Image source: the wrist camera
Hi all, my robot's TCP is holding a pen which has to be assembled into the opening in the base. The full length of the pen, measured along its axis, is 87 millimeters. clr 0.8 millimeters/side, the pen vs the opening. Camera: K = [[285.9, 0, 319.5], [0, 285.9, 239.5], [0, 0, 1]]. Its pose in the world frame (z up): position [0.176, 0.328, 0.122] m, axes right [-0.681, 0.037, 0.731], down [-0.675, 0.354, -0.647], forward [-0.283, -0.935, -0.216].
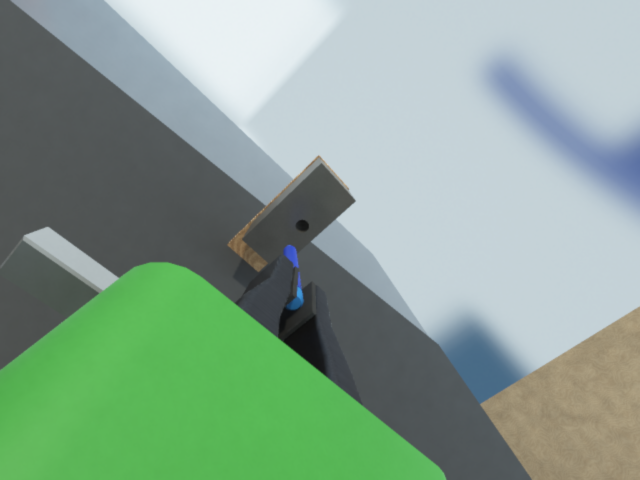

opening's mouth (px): (302, 226)
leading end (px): (289, 244)
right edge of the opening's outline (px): (309, 227)
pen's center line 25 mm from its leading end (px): (290, 255)
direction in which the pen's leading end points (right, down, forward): [-0.12, -0.26, 0.96]
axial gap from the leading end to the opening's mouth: 14.2 mm
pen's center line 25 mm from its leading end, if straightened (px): (286, 259)
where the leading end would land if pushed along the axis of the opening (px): (290, 237)
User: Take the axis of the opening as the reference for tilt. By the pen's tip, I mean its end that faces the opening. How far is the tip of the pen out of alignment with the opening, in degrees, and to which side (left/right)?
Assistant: 4 degrees, left
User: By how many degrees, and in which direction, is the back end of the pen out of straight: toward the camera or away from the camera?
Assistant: 6°, toward the camera
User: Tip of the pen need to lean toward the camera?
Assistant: Yes
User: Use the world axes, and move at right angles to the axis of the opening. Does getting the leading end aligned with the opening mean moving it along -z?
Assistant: no
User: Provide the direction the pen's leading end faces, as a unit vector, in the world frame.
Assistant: [-0.02, -0.99, -0.13]
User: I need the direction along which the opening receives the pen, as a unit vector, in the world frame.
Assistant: [0.00, -1.00, 0.00]
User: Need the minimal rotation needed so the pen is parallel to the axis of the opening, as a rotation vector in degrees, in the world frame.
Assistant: [-8, 0, 1]
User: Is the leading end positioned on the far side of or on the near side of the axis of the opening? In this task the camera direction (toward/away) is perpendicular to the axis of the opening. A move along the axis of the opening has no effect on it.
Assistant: far side
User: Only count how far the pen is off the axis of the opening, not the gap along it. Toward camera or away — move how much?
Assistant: 10.2 mm toward the camera.
